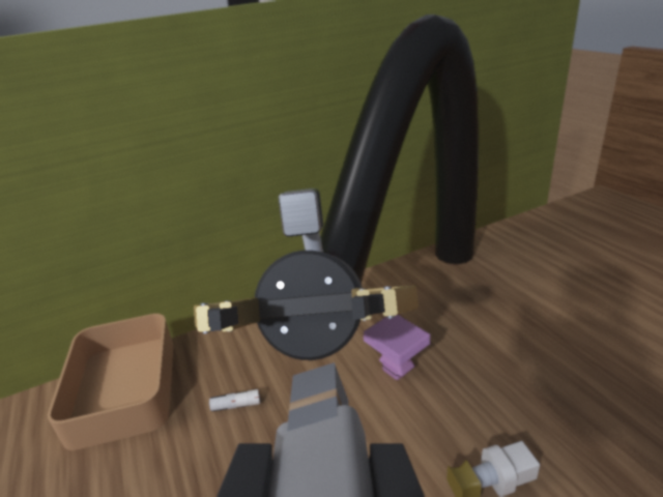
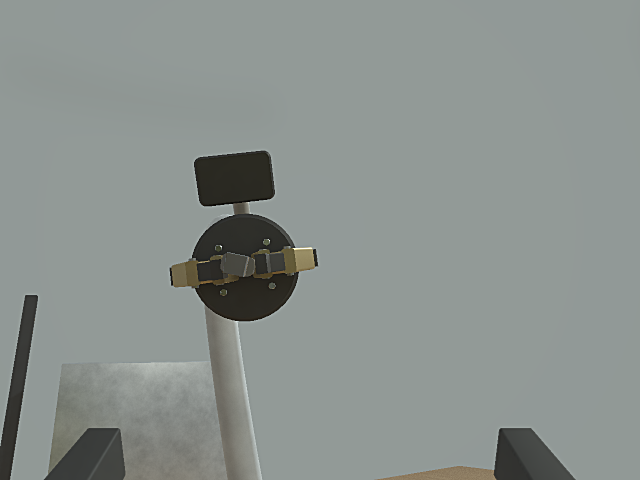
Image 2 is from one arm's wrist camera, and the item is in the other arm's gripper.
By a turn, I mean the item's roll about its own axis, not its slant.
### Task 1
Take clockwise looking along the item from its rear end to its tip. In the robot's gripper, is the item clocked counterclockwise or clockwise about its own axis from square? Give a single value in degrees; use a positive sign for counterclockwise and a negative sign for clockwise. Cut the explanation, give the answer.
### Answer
19
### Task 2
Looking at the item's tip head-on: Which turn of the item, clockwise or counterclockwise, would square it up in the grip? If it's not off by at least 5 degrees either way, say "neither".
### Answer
counterclockwise
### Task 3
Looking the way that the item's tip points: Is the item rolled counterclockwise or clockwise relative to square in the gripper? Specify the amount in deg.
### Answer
19 degrees counterclockwise
